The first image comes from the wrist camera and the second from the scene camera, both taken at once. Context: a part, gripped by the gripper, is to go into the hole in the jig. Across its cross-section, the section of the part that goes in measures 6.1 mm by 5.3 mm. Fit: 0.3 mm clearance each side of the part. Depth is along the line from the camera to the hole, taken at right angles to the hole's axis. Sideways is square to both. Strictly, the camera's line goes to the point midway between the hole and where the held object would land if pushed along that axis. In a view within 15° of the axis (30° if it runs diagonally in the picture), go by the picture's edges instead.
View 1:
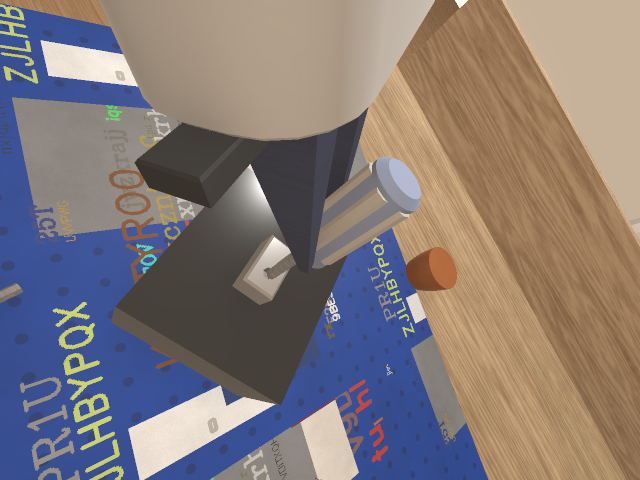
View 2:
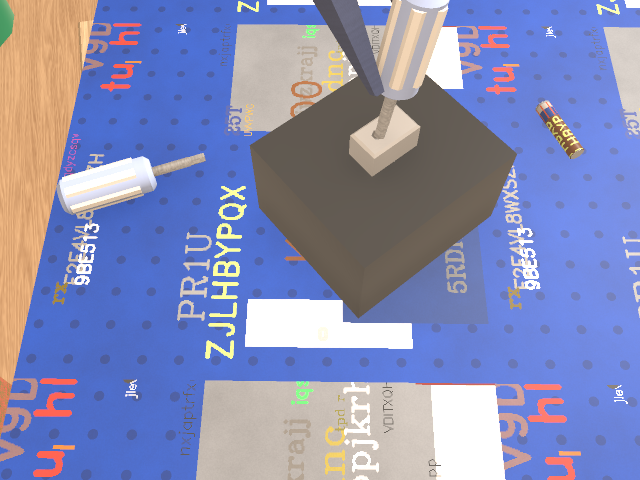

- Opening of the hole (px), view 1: (268, 273)
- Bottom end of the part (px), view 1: (270, 274)
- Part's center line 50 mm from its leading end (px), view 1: (328, 233)
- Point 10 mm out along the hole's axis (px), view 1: (276, 268)
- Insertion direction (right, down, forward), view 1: [-0.55, 0.31, 0.78]
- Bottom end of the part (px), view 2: (379, 135)
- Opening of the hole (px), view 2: (377, 134)
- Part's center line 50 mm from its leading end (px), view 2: (402, 62)
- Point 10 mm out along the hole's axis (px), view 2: (379, 123)
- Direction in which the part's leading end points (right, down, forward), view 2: [-0.14, 0.56, 0.81]
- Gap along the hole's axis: 0.6 mm
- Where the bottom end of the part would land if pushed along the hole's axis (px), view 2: (379, 136)
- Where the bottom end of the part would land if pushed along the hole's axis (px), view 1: (270, 274)
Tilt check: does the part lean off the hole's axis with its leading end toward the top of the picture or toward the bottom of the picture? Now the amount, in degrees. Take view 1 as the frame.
Down, 5 degrees
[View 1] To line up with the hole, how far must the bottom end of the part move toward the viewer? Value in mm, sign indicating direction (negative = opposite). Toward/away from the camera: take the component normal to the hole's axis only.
0.6
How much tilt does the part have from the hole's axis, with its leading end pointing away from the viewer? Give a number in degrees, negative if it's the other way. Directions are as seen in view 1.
-9
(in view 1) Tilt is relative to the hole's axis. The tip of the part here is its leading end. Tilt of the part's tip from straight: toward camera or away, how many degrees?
Toward, 9°
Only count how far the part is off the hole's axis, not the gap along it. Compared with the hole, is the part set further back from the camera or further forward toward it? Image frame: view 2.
Further forward
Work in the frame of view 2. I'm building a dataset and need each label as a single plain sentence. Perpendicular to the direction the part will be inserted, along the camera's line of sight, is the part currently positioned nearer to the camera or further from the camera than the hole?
It is positioned nearer to the camera.
